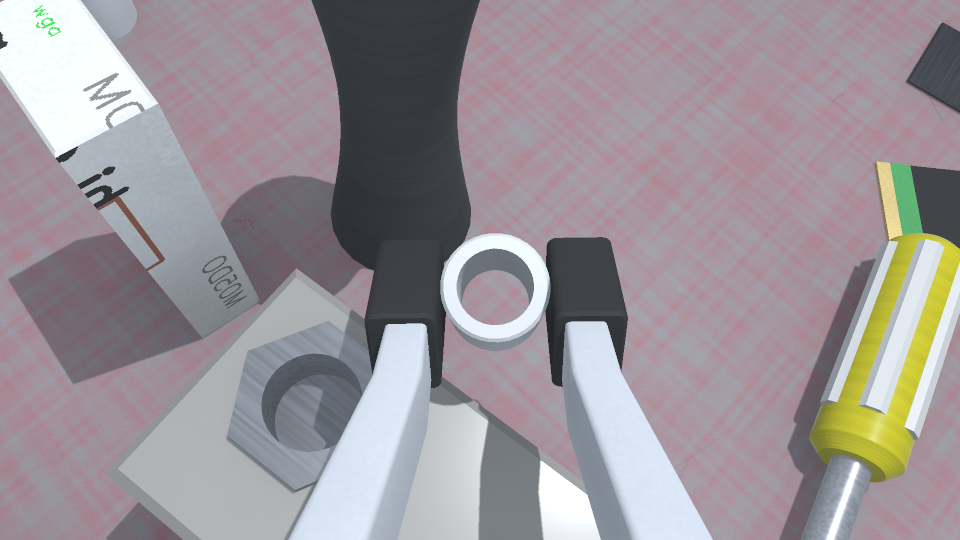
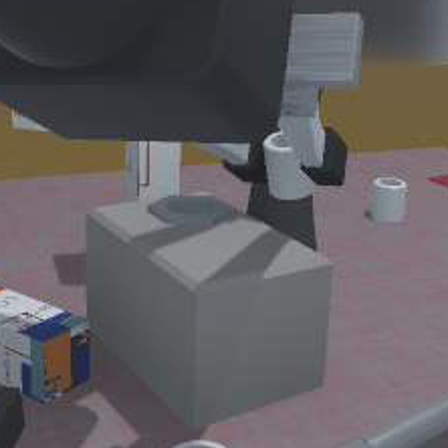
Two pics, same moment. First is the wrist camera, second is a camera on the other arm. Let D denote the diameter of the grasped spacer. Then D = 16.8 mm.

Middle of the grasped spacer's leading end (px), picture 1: (495, 302)
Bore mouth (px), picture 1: (312, 401)
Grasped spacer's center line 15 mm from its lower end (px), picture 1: (495, 290)
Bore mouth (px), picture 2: (191, 206)
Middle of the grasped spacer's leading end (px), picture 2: (293, 188)
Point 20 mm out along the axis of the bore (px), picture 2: (192, 150)
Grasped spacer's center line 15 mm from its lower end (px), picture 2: (288, 149)
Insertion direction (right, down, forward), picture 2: [-0.07, 0.96, 0.27]
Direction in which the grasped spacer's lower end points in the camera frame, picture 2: [0.10, 0.89, 0.44]
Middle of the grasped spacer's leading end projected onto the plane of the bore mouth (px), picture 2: (292, 206)
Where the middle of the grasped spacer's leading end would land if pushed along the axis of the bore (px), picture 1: (491, 316)

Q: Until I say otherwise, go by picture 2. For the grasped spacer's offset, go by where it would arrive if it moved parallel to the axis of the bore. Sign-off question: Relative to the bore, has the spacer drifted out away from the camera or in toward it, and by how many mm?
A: Out away from the camera, 4.5 mm

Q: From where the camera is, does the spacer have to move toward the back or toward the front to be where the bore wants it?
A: front

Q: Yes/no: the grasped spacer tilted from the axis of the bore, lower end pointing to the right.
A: Yes

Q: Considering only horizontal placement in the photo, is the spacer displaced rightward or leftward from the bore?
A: It's displaced rightward.

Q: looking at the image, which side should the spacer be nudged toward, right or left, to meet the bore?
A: left

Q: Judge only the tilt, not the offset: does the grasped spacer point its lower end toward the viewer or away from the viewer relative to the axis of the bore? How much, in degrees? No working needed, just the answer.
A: Away, 10.2 degrees

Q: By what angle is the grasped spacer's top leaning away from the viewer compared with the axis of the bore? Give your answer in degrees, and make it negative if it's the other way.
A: -10.2

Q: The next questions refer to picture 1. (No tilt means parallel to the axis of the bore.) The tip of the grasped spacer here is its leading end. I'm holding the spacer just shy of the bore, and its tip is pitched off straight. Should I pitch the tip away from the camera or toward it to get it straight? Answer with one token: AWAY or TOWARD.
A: TOWARD

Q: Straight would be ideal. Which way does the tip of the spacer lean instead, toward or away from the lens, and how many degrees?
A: Away from the lens, 12.7°
